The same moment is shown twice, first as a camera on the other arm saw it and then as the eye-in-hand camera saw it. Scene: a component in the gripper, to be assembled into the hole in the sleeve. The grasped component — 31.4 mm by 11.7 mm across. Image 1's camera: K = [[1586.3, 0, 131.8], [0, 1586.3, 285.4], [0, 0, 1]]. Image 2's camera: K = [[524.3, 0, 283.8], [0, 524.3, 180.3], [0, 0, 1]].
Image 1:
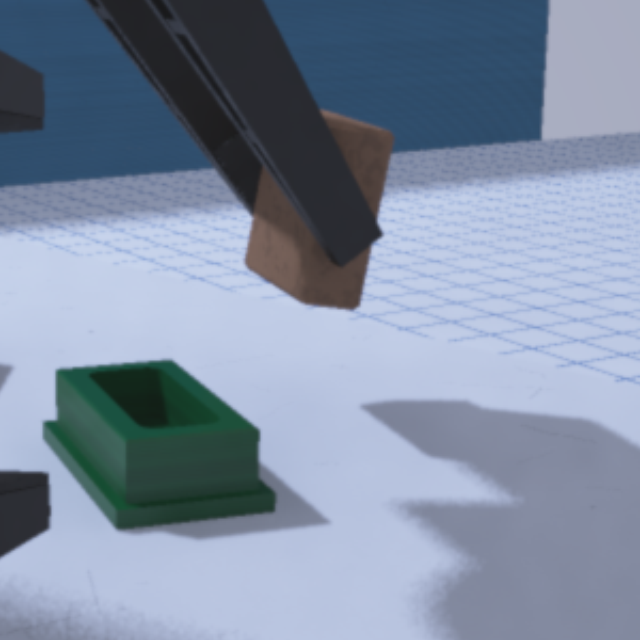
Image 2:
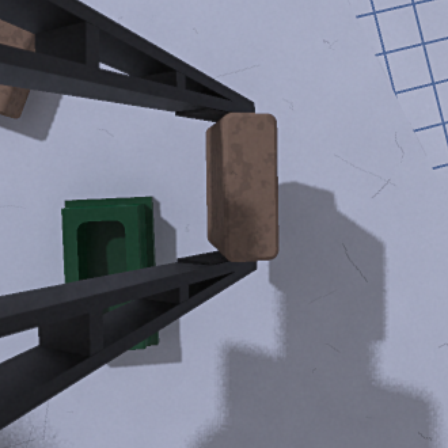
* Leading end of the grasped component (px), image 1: (298,288)
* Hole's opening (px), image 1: (151,396)
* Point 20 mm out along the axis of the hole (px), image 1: (151,275)
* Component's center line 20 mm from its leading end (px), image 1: (320,180)
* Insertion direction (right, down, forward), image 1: [0.00, 0.97, 0.22]
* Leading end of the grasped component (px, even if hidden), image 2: (227,185)
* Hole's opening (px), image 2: (103,279)
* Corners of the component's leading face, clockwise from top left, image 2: (208,129), (245,130), (246,239), (210,241)
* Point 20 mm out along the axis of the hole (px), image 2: (82,294)
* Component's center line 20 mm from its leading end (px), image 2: (241,186)
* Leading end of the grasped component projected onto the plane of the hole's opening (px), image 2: (228,185)
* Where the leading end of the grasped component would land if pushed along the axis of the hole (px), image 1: (297,341)
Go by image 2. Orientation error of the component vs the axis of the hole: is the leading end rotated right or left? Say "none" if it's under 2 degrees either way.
Left
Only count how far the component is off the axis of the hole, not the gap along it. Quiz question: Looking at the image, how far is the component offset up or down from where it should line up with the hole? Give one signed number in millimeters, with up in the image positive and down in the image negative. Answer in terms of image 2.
+26.5 mm
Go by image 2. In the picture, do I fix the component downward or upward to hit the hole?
Fix it downward in the picture.
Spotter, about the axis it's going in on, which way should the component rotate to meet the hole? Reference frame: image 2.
Counterclockwise
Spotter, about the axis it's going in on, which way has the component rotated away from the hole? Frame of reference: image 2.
Clockwise
